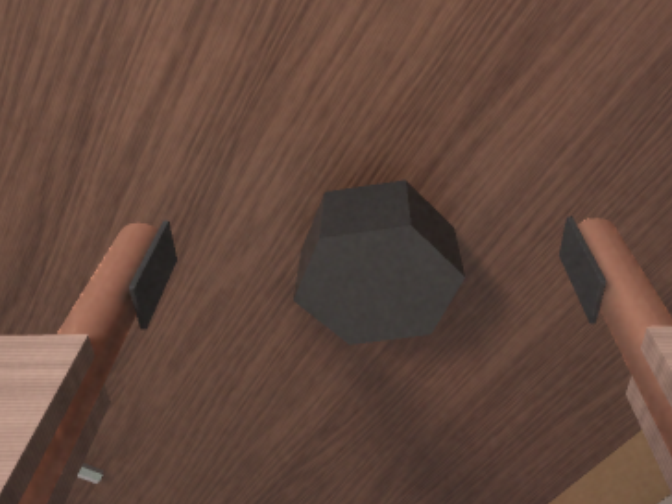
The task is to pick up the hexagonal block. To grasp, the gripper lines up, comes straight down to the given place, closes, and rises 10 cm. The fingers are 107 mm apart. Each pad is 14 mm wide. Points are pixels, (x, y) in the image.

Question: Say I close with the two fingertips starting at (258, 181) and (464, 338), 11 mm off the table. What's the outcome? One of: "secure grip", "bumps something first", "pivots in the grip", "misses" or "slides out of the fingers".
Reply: secure grip
